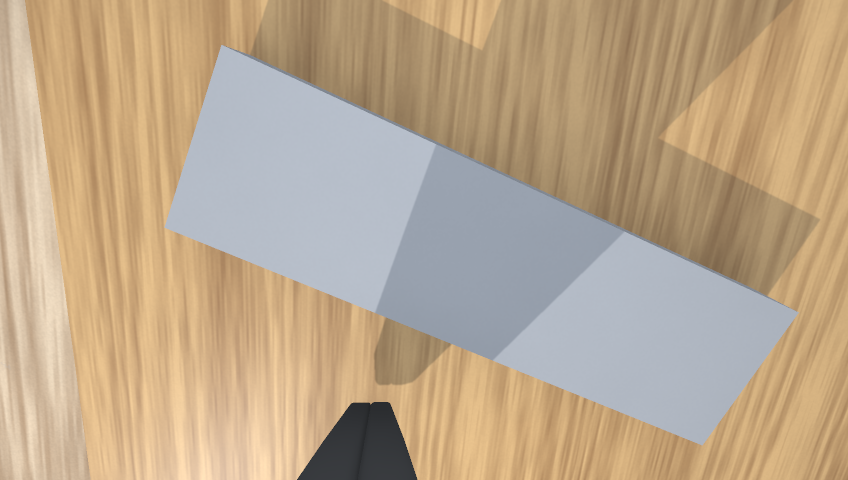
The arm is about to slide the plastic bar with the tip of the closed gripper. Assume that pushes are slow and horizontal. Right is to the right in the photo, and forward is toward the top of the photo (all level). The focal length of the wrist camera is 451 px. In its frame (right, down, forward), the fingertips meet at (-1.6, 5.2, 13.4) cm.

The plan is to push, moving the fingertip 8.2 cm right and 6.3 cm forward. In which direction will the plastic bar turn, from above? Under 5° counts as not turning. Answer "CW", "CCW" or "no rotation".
CCW
